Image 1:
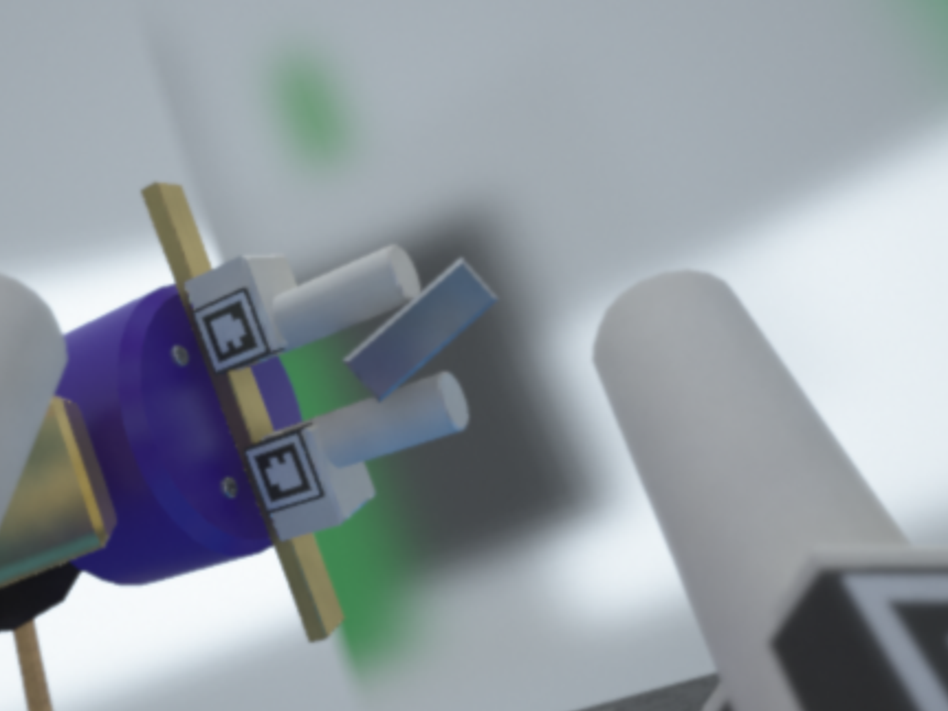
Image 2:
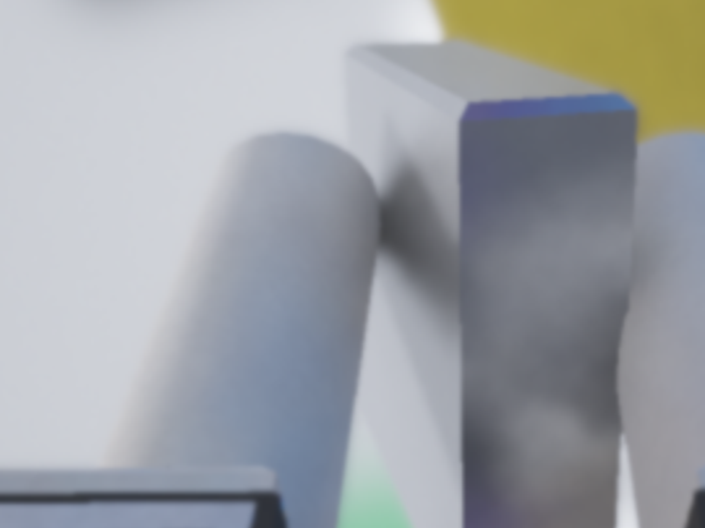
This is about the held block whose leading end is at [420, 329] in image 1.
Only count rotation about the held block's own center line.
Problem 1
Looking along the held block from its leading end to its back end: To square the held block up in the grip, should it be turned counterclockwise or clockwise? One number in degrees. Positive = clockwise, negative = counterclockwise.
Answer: 20

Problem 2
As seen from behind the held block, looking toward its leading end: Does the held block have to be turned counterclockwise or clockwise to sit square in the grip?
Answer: Counterclockwise

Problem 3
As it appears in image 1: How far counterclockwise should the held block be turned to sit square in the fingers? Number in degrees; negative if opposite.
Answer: -20
